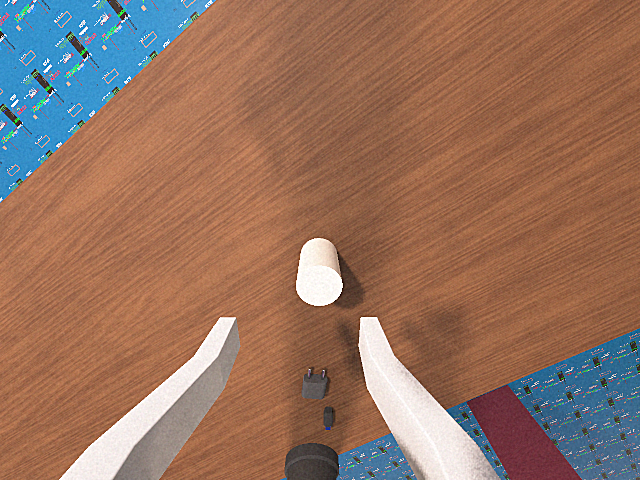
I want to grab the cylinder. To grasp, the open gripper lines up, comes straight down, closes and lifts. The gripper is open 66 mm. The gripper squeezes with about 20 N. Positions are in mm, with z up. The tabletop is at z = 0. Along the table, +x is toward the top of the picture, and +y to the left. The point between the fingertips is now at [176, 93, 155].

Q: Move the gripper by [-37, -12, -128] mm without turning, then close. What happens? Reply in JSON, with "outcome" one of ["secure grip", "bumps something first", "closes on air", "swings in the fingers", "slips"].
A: {"outcome": "secure grip"}
